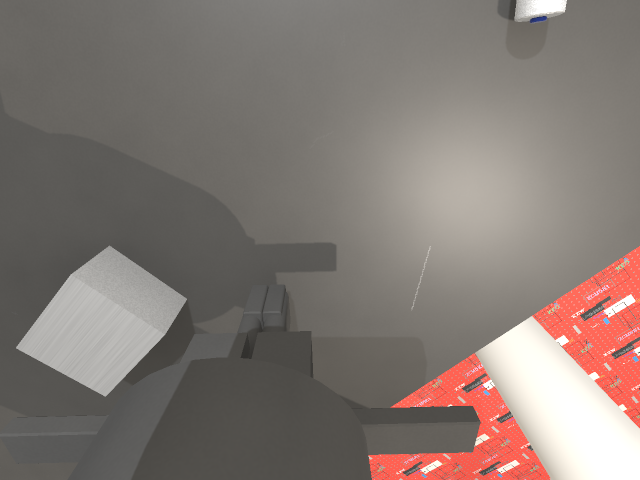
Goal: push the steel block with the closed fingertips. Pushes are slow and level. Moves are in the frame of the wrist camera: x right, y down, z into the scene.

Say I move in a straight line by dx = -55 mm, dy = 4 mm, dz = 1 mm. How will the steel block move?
It slides along with almost no turn.

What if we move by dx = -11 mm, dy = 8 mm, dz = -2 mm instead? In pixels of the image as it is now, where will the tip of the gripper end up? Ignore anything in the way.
(246, 324)

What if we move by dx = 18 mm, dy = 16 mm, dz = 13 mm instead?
(311, 334)

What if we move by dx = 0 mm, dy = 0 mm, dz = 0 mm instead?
(270, 306)
